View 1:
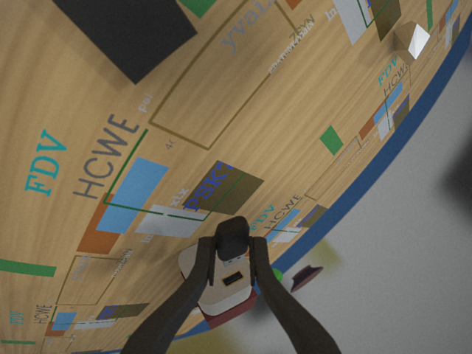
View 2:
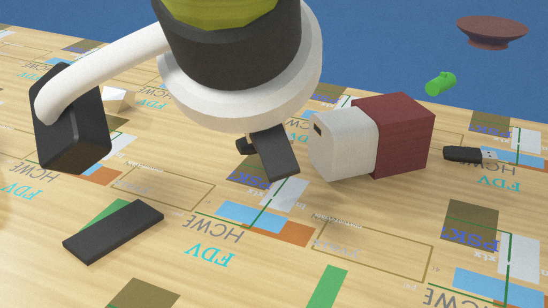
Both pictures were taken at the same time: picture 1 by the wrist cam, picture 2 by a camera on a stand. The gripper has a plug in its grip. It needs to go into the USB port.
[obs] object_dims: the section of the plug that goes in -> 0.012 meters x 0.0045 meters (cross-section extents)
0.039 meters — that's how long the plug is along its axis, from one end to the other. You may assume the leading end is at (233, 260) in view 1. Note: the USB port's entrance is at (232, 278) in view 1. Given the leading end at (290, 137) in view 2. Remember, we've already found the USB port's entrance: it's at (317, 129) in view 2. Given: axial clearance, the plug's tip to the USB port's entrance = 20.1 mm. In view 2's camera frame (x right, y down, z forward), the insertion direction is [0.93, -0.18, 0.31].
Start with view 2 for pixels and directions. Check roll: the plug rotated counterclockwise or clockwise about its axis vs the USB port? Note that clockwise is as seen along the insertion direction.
Clockwise
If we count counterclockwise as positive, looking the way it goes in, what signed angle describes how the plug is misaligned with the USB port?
-5°
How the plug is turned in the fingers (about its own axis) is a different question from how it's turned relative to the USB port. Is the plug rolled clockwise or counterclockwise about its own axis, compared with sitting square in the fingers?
Counterclockwise
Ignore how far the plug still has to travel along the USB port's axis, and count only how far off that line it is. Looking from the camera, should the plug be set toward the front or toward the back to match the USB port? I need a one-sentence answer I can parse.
It should be set toward the front.
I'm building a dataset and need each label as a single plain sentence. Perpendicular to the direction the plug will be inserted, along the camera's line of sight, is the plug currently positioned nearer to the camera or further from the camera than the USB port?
It is positioned further from the camera.
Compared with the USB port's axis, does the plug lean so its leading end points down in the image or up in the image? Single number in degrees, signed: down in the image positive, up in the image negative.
-1
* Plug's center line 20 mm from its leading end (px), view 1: (232, 244)
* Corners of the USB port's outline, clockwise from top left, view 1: (222, 279), (239, 270), (243, 277), (226, 286)
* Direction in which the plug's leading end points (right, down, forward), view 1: [0.00, 0.69, 0.72]
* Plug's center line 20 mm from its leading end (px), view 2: (264, 142)
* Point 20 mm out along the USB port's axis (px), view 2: (291, 134)
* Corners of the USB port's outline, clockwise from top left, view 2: (313, 122), (321, 130), (320, 136), (313, 128)
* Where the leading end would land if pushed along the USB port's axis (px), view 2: (315, 132)
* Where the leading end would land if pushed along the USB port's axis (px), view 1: (232, 272)
